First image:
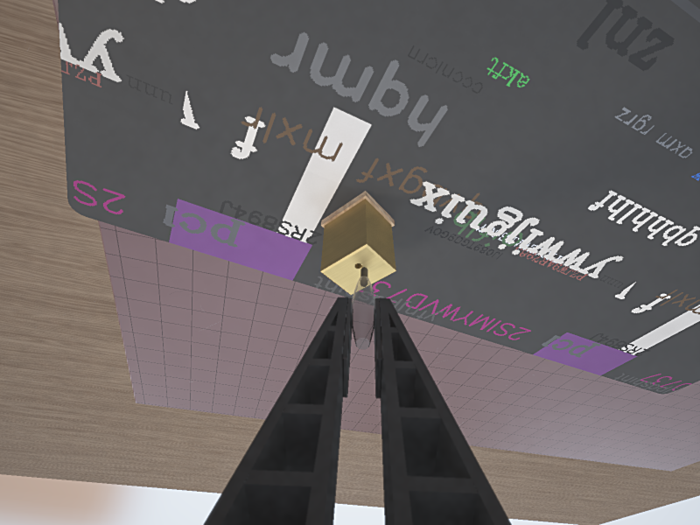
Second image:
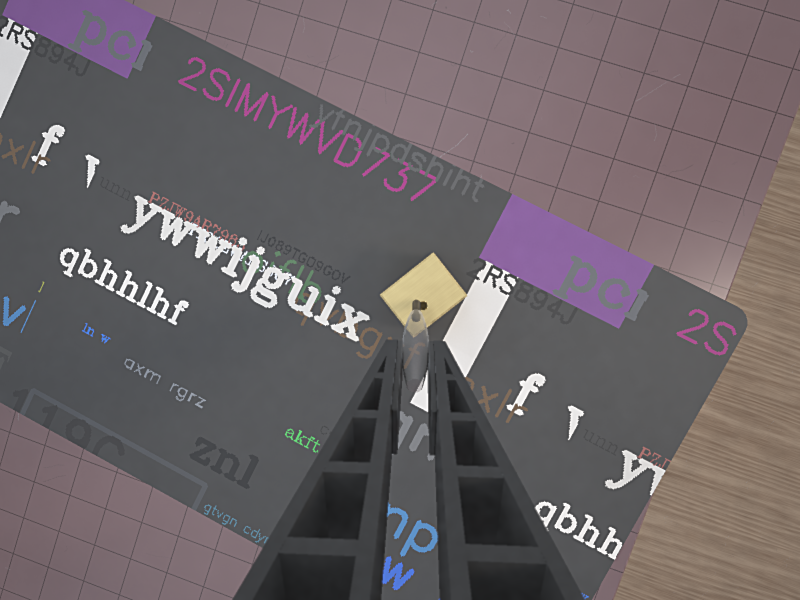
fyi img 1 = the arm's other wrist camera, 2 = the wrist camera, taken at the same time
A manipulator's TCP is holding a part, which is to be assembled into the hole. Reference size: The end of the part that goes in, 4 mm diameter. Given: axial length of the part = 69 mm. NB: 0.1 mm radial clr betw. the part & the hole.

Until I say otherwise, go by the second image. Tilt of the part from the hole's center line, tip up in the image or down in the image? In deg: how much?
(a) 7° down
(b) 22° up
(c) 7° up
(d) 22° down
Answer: b
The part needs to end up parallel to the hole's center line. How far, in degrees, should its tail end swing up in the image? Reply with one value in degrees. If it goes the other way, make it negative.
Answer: 22
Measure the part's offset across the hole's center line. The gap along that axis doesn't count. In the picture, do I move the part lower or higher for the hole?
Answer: Move it lower in the picture.
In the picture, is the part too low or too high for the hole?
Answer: It's too high in the picture.
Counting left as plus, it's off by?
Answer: 3.2 mm
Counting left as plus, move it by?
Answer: -3.2 mm
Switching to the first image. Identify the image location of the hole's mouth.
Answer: (358, 266)
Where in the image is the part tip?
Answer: (364, 270)
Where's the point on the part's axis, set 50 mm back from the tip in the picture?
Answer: (363, 318)
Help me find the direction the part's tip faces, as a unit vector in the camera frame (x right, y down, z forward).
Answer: [0.04, -0.40, 0.91]
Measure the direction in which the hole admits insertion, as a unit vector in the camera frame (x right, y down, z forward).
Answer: [0.01, -0.71, 0.70]
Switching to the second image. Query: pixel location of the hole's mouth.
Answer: (423, 305)
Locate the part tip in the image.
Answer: (416, 303)
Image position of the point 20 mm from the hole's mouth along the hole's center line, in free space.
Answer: (422, 307)
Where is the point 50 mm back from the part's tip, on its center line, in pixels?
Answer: (415, 357)
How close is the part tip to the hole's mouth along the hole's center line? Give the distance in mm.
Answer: 1.8 mm
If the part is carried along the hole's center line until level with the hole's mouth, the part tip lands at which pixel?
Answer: (416, 303)
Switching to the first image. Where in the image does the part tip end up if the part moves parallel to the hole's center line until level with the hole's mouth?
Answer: (364, 267)
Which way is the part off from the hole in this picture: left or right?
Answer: right
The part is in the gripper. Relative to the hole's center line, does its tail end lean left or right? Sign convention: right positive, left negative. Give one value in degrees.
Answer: -1
